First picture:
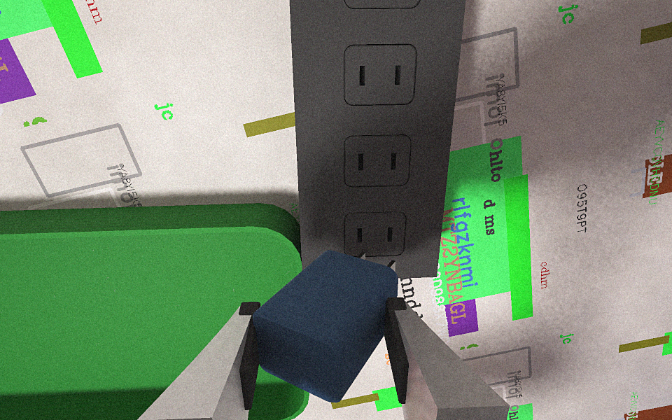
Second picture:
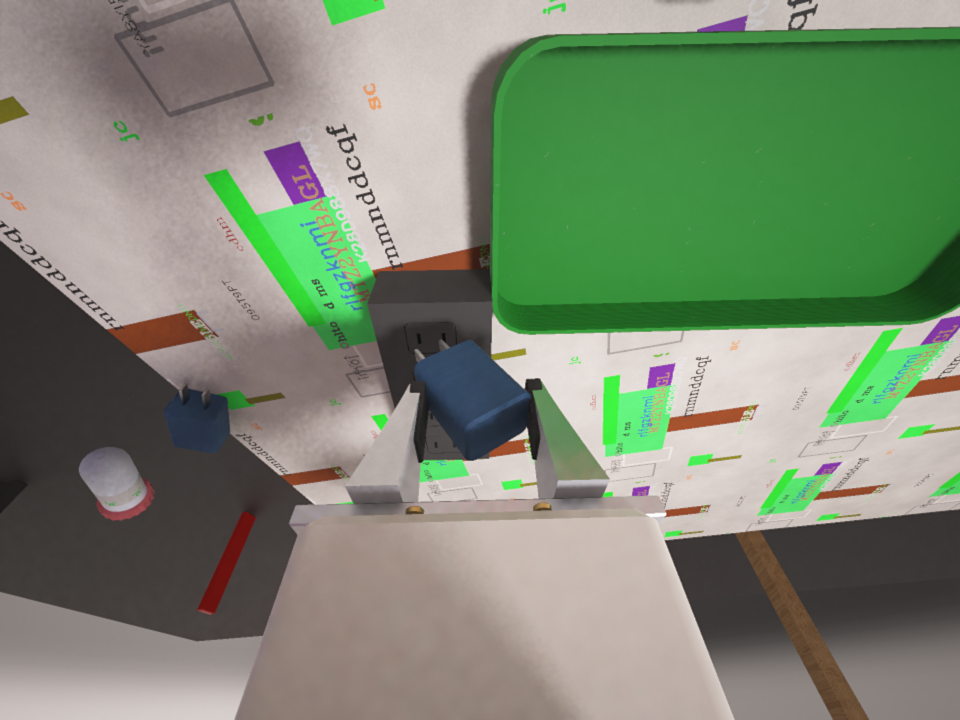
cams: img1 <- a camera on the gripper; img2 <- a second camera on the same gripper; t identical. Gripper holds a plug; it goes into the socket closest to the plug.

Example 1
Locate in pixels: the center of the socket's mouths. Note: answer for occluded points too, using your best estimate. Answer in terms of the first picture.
(374, 235)
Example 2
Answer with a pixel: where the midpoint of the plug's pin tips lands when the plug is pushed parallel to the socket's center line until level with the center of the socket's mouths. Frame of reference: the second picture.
(430, 330)
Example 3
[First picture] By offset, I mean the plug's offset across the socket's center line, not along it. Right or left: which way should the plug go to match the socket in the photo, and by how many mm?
Right, 1.5 mm
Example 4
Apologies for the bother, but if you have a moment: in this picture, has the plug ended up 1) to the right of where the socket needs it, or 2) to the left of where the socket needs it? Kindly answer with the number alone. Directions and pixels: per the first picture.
2
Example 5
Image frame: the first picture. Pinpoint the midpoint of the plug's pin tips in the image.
(378, 262)
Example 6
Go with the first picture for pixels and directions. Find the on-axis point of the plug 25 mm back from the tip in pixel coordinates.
(348, 297)
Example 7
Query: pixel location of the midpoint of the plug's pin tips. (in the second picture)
(428, 349)
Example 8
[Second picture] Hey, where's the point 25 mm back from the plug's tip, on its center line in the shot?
(455, 379)
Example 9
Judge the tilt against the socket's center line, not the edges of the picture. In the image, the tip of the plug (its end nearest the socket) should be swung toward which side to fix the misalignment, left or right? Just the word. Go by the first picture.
left
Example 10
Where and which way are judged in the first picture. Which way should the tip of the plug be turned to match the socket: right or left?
Left
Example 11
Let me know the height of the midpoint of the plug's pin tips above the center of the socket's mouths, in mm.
14.1
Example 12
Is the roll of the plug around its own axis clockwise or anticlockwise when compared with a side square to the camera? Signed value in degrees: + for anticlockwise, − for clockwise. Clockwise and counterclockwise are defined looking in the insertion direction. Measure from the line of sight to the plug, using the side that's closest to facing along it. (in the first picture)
32
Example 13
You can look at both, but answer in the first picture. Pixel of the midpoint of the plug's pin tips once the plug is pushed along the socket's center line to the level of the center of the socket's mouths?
(374, 245)
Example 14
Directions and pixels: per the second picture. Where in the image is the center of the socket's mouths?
(431, 338)
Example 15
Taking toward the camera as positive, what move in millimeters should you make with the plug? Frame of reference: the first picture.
4.8 mm
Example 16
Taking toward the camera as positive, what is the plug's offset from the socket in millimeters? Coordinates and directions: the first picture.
-4.8 mm
